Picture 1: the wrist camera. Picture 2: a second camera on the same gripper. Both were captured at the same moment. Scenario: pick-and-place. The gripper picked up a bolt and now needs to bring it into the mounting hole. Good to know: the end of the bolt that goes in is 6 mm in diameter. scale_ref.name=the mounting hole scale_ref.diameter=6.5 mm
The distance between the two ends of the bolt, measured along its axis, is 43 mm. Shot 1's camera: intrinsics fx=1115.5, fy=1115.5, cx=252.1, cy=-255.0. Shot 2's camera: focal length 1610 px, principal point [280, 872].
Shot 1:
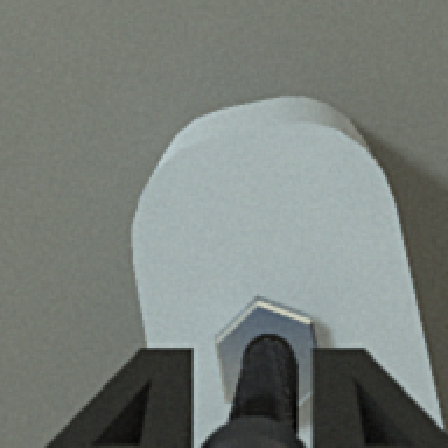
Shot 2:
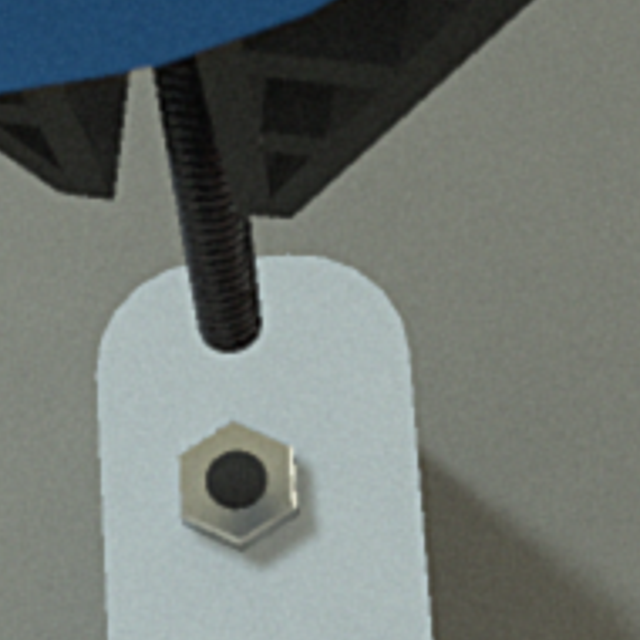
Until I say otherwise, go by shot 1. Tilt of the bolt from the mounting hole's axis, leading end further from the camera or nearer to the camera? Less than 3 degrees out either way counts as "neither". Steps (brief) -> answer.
If it were straight, the bolt would be seen about 18° from end-on
It's seen about 11° from end-on
Its back end leans 18 - 11 = 7° nearer to the camera, so its leading end points further from the camera
Answer: Further
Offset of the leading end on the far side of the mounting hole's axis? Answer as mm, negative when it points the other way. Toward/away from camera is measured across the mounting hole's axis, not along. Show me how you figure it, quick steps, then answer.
Shot 1: leading end at [270, 370], mounting hole at [269, 362]
Shot 2: leading end at [230, 327], mounting hole at [236, 479]
Let g be the gap along the axis, d the offset away from shot 1's camera, and s the offset to the right in shot 1
s ≈ 0.1 mm
In shot 1 it looks 0.7 mm out along the axis: 0.3 g + 0.95 d = 0.7
In shot 2 it looks 13.2 mm out along the axis: 0.4 g - 0.88 d - 0.26 s = 13.2
Solving: g = 20.5 mm, d = -5.7 mm
Answer: -5.7
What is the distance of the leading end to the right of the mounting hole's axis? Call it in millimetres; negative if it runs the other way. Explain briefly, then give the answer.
Leading end at [270, 370], mounting hole at [269, 362]
Gap along the axis ≈ 20.5 mm
Pushed straight in, it lands at [269, 310]
Its miss has a component of 1.0 px to the right
Scale that way ≈ 8.42 px/mm
Offset = 1.0 / 8.42 = 0.1 mm
Answer: 0.1
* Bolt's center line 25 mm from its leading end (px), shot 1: [260, 440]
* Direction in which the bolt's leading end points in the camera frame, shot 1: [0.04, 0.31, 0.95]
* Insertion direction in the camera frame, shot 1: [0.01, 0.20, 0.98]
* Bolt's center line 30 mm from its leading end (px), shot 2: [193, 75]
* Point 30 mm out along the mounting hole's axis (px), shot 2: [211, 332]
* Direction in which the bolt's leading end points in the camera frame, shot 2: [0.06, 0.29, 0.96]
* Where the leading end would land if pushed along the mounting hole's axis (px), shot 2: [245, 428]
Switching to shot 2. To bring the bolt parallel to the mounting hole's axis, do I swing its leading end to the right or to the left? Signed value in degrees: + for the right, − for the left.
0
